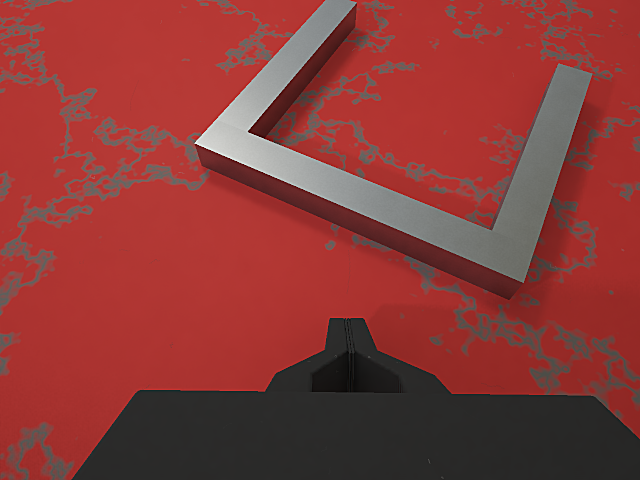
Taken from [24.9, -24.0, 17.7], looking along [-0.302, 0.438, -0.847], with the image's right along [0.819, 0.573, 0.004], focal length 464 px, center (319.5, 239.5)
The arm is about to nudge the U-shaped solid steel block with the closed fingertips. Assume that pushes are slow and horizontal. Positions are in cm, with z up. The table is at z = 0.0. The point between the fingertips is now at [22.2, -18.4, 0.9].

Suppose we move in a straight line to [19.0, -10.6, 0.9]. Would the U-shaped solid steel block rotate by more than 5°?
No

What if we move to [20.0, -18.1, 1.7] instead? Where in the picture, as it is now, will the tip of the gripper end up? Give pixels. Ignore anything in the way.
[303, 293]
